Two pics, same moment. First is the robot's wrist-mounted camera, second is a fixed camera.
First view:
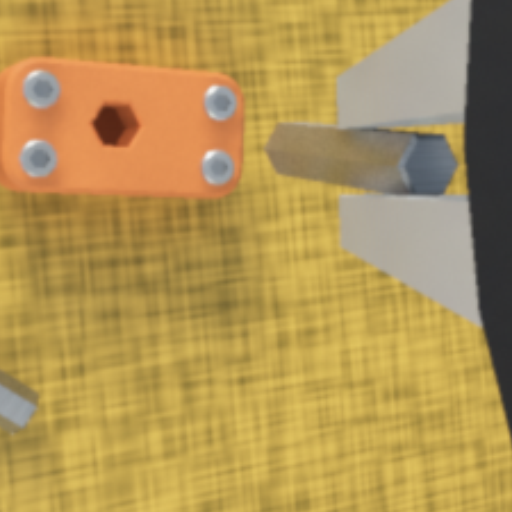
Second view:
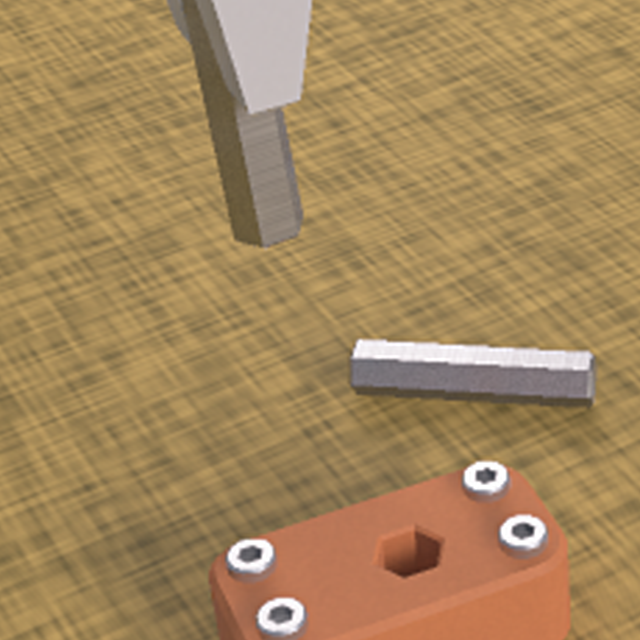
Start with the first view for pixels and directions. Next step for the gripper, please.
Tilt the grasped bit's back end 5° toward the top of the picture, pivoting on its tip. Twist it 4° clockwise, as seen from its back end. Shift the grasped bit 6.2 mm toward the top of the picture and 9.6 mm nearer to the camera. Then push it straight in.

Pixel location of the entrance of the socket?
(117, 124)

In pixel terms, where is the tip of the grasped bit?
(289, 148)

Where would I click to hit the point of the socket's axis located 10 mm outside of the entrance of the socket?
(134, 122)

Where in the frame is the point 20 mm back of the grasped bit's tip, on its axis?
(361, 157)

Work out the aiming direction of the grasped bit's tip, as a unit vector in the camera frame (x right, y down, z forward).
[-0.48, -0.08, 0.87]

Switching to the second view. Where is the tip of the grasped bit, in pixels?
(269, 231)

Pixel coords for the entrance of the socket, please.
(409, 550)

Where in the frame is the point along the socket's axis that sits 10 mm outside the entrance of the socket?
(402, 489)

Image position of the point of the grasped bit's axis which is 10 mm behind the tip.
(253, 150)

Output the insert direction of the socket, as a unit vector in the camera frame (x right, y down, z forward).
[0.02, 0.81, 0.58]

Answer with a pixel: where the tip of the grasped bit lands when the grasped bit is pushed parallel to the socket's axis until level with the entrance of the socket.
(315, 554)

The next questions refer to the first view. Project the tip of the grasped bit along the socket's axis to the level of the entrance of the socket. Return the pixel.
(175, 155)
